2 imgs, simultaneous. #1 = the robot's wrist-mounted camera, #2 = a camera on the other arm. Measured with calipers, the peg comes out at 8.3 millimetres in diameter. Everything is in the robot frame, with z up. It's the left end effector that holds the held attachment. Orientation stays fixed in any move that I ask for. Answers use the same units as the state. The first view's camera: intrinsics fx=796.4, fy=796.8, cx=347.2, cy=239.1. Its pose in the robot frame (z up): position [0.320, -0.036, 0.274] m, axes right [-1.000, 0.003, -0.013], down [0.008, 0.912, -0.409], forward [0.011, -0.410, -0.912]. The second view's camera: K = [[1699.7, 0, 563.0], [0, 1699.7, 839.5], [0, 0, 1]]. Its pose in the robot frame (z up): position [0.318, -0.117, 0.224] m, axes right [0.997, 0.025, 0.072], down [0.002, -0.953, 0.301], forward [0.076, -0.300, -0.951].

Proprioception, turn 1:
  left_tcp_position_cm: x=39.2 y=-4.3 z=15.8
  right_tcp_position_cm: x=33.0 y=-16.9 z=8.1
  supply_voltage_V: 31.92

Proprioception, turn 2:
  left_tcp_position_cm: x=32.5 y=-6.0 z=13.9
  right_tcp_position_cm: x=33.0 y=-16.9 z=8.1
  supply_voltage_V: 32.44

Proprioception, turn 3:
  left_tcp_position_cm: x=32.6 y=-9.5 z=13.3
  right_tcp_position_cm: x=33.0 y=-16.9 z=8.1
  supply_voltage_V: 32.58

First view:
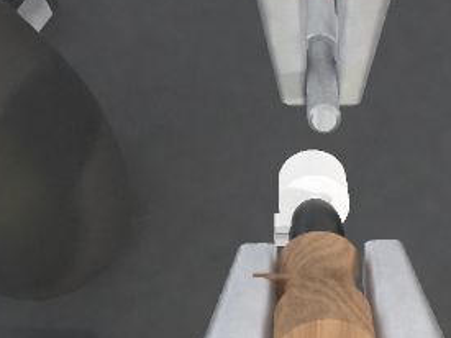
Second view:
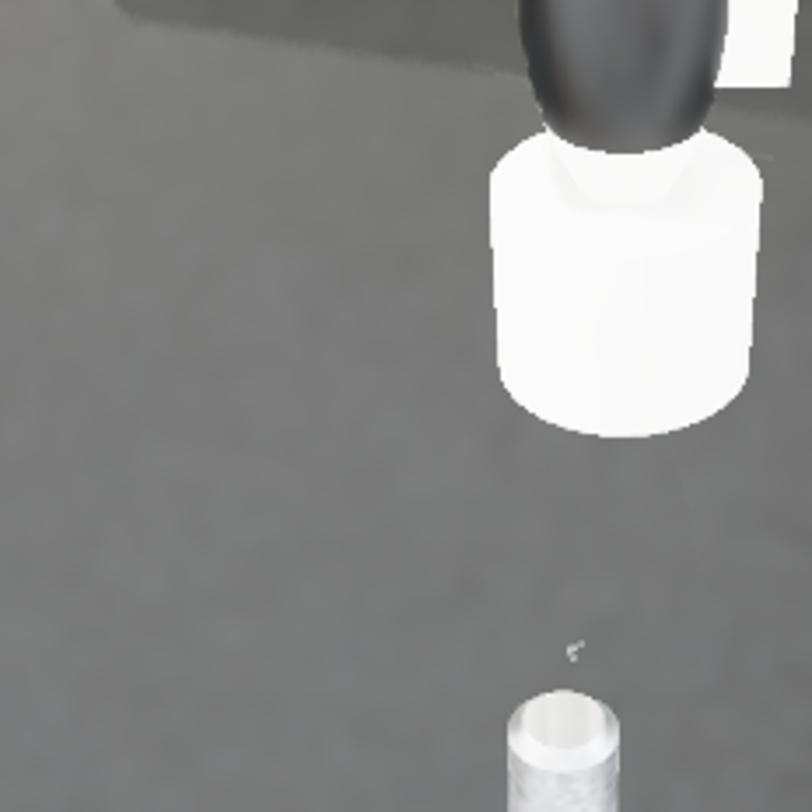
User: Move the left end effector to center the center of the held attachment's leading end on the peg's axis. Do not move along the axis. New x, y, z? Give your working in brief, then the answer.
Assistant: Now at x=32.6 y=-9.5 z=13.3
Move by x=-0.4 y=0.0 z=-0.1
x: 32.6 - 0.4 = 32.2
y: -9.5 + 0.0 = -9.5
z: 13.3 - 0.1 = 13.2
So: x=32.2 y=-9.5 z=13.2
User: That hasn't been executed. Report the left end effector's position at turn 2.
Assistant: x=32.5 y=-6.0 z=13.9
